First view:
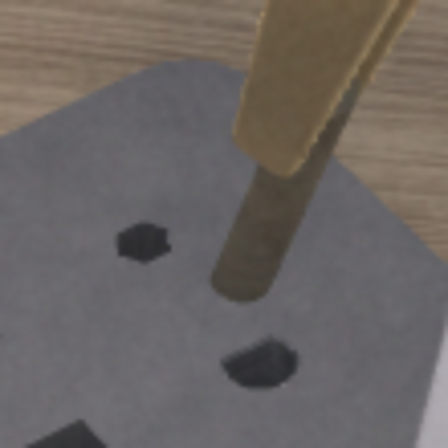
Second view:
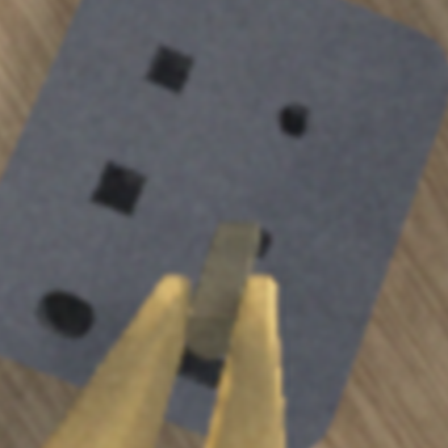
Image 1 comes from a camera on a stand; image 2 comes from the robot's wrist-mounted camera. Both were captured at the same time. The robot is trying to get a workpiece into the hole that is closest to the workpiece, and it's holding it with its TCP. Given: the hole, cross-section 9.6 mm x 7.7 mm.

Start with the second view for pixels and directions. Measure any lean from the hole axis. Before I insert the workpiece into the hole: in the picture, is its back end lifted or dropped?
Dropped

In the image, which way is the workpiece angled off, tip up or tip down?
Tip up

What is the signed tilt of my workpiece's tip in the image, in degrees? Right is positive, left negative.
6°

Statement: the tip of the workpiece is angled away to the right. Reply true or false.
true

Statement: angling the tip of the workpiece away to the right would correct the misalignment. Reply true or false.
false

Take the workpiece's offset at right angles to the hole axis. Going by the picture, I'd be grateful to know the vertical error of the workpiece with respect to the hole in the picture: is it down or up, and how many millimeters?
Up, 1 mm

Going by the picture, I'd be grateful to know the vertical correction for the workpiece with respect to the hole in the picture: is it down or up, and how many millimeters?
Down, 1 mm

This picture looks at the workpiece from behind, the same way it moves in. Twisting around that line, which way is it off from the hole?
Counterclockwise.

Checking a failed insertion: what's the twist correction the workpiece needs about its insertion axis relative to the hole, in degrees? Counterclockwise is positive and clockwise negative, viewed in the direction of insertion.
-22°

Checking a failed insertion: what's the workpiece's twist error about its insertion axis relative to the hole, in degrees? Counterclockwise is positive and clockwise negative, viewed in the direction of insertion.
22°

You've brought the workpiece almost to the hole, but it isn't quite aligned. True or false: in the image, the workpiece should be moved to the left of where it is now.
False

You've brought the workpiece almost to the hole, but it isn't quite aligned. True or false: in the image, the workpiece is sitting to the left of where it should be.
True
